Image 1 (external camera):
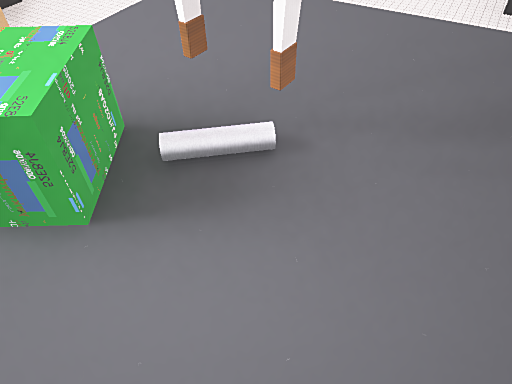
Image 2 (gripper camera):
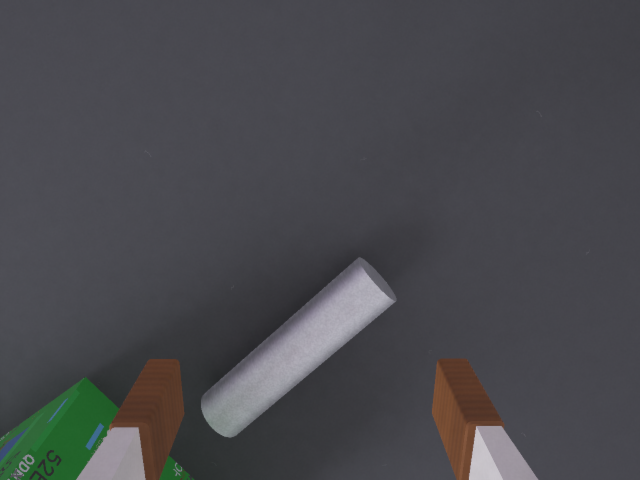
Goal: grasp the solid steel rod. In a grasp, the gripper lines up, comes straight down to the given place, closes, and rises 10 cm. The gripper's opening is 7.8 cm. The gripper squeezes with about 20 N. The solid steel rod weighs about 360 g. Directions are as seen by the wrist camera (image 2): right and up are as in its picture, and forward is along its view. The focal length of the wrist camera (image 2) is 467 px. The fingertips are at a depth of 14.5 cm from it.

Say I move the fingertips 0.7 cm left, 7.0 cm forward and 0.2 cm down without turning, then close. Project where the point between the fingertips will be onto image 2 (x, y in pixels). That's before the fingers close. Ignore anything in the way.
[298, 344]

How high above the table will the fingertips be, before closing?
0.8 cm

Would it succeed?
Yes.

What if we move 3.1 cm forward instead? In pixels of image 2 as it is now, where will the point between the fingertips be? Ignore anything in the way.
[310, 361]

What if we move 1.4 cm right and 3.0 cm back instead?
[362, 426]

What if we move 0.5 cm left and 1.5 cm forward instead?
[295, 373]

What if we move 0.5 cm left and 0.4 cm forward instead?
[294, 383]
